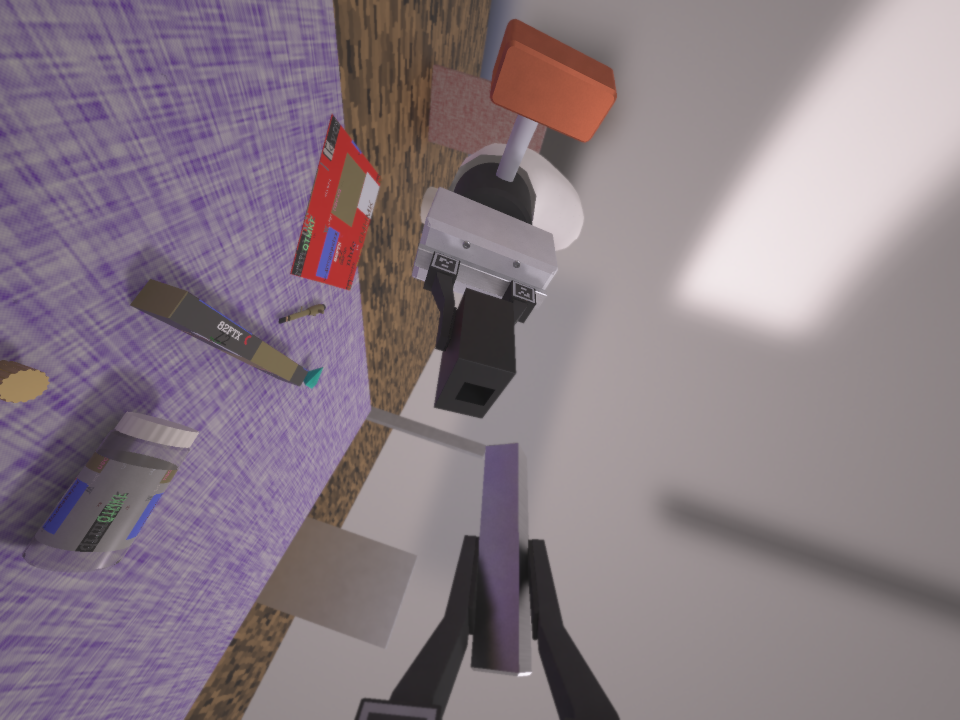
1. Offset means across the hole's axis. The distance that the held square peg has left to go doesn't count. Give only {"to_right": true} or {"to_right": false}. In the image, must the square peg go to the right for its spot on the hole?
{"to_right": false}
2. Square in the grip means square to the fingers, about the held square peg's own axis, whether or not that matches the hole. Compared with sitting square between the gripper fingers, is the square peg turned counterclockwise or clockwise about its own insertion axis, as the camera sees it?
Counterclockwise
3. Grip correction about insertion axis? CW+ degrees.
+17°
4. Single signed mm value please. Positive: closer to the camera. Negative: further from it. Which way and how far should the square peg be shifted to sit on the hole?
1.8
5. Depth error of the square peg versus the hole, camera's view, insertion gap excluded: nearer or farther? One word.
farther
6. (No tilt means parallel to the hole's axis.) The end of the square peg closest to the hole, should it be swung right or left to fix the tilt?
It should be swung left.
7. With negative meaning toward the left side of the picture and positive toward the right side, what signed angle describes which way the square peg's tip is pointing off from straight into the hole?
+2°
